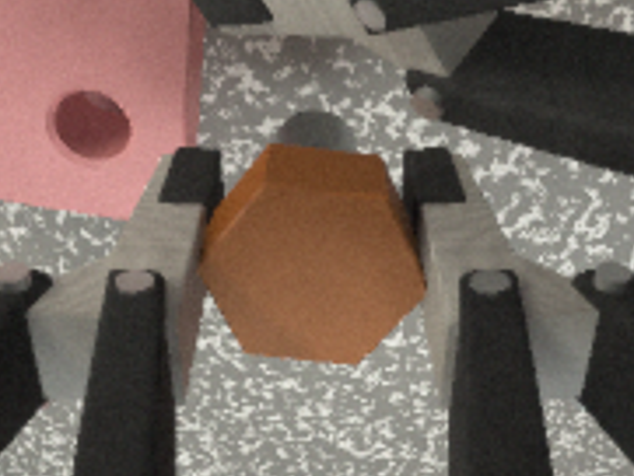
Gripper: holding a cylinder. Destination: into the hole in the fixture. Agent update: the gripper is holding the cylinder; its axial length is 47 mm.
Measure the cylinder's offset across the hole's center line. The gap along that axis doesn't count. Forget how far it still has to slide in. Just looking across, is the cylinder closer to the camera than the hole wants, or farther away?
closer
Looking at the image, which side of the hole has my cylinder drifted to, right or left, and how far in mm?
Right, 42 mm
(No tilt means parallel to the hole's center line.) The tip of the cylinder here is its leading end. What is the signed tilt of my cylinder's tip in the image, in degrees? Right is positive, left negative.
2°
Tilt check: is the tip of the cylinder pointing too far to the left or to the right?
right
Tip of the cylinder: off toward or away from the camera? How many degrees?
Away, 9°
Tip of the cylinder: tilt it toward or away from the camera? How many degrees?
Toward, 9°
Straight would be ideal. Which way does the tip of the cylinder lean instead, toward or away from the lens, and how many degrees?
Away from the lens, 9°
